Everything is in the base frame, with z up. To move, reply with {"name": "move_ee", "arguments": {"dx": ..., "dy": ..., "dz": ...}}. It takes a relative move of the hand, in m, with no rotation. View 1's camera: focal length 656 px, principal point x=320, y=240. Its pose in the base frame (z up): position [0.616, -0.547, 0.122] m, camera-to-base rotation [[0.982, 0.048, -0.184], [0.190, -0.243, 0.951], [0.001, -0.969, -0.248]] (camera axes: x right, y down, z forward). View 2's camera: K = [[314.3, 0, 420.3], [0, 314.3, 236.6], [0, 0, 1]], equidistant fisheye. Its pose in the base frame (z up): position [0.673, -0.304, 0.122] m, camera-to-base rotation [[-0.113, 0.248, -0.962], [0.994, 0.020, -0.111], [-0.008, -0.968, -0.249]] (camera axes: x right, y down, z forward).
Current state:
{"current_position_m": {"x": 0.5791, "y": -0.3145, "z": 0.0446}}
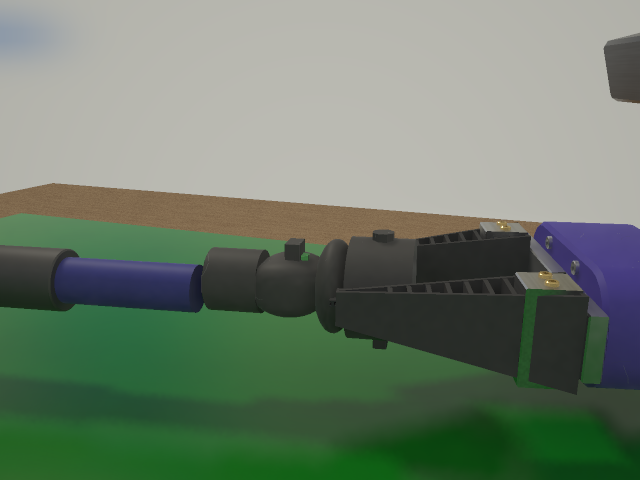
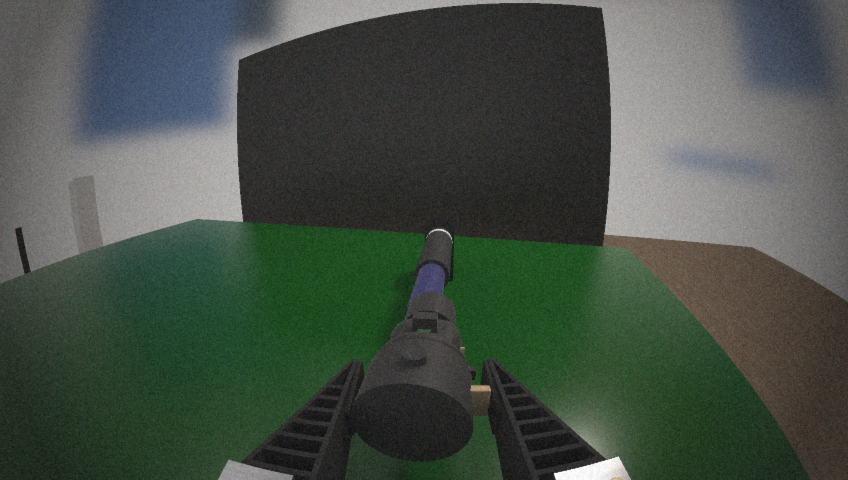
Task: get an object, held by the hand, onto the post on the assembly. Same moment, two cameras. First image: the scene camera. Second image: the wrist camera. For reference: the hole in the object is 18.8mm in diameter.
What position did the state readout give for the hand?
{"x": 0.5791, "y": -0.3145, "z": 0.0446}
